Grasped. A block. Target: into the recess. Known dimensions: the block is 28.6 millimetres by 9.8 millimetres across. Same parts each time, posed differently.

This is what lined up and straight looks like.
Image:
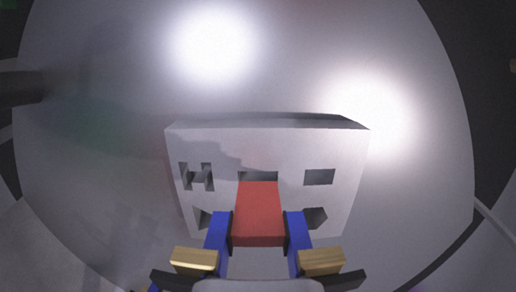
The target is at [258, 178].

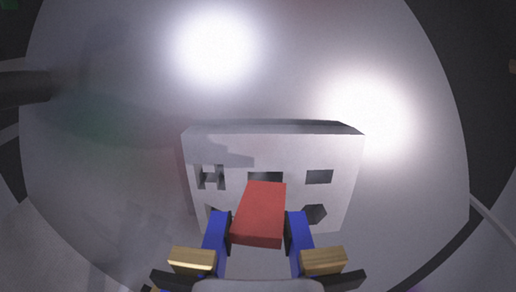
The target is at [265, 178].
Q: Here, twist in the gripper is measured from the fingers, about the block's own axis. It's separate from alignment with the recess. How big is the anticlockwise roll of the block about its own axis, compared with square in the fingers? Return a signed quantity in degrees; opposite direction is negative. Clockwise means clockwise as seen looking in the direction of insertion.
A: 0
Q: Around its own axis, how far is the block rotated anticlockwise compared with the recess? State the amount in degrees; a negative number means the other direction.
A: 0
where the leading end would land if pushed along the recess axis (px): [265, 168]

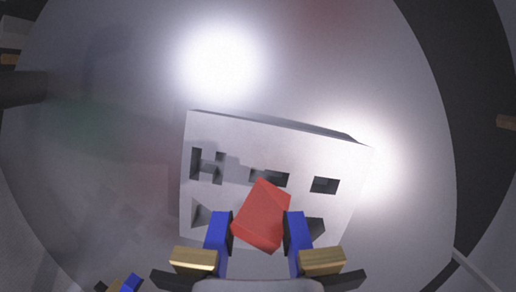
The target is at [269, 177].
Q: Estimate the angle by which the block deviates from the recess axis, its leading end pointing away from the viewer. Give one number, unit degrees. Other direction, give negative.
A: -1
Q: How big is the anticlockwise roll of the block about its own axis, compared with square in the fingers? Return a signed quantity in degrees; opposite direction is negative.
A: -28
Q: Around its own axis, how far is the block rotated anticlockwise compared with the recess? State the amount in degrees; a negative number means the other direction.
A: -17
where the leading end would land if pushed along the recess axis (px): [270, 182]

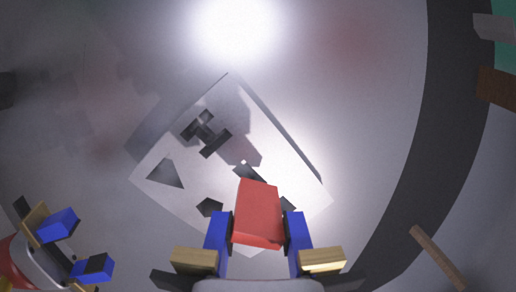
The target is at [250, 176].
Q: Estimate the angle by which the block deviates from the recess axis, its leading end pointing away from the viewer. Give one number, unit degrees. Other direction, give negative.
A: 4
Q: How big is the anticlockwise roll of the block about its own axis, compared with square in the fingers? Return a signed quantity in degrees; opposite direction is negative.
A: -17
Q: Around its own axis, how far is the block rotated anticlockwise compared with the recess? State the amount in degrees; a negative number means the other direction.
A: 33
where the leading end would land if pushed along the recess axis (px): [253, 174]

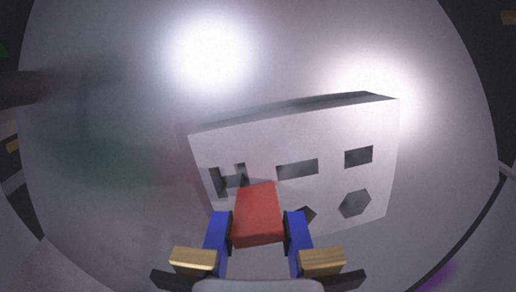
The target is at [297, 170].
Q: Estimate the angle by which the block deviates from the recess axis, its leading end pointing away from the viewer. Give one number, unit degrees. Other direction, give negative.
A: 4
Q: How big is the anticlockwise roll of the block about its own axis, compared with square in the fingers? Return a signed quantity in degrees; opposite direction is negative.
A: 13
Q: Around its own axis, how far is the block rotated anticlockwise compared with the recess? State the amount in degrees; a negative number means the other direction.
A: 2
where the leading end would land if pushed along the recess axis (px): [257, 188]
